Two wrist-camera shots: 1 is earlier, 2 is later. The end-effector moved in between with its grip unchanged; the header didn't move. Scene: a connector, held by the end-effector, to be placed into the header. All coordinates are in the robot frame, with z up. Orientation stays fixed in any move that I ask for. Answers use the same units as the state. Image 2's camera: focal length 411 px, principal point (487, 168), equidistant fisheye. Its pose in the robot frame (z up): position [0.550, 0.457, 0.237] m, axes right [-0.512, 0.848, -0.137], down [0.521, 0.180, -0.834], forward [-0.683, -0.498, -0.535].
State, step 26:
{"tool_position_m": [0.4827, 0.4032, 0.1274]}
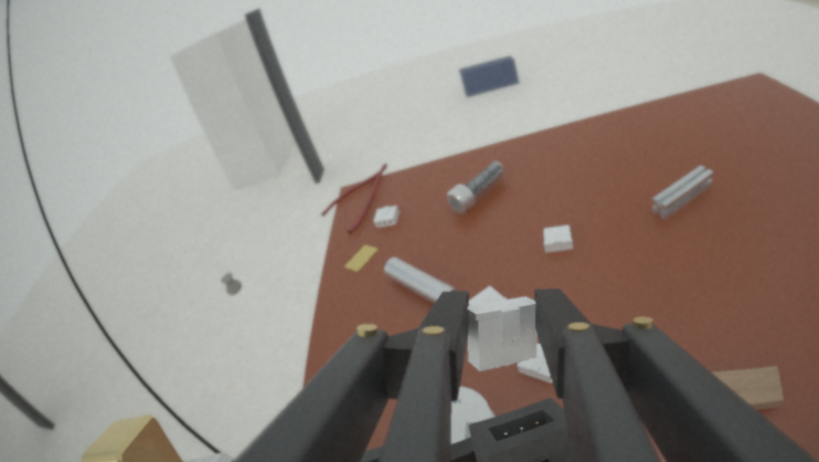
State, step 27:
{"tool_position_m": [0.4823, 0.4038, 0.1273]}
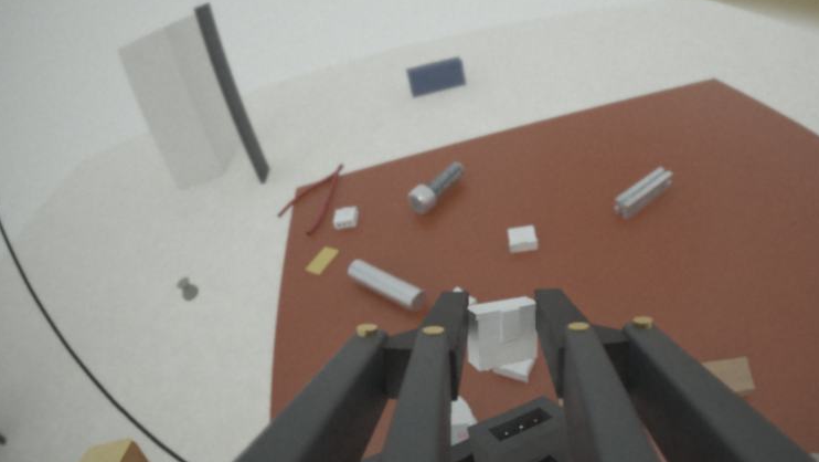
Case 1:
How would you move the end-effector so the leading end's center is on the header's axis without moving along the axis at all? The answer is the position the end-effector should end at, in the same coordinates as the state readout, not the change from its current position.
[0.4814, 0.4059, 0.1276]
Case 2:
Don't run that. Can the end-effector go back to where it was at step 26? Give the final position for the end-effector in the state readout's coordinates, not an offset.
[0.4827, 0.4032, 0.1274]
